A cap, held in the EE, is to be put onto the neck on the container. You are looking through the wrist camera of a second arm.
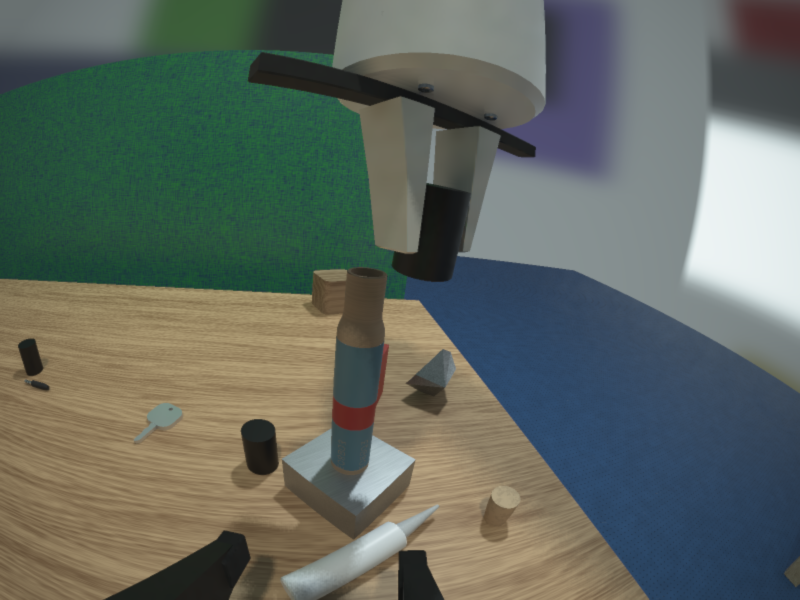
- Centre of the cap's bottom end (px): (421, 271)
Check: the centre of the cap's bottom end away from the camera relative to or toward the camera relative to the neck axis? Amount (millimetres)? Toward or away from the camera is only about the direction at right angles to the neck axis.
25.7 mm toward
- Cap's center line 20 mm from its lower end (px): (432, 218)
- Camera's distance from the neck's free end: 15.5 cm
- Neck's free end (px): (367, 272)
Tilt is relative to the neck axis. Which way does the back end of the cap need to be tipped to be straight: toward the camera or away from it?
The back end needs to be tipped away from the camera.
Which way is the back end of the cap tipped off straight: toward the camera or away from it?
The back end is tipped toward the camera.
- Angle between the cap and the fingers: 9°
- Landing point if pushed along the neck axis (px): (417, 296)
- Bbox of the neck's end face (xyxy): [347, 267, 387, 278]
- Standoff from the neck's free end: 10.1 mm
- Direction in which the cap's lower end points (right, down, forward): [-0.18, 0.91, 0.37]
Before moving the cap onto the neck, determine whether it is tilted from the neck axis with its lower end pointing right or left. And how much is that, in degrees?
3° left
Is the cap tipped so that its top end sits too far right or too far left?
right
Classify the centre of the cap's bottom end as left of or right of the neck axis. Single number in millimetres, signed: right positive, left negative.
22.0
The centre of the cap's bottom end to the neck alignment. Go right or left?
Left
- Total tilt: 4°
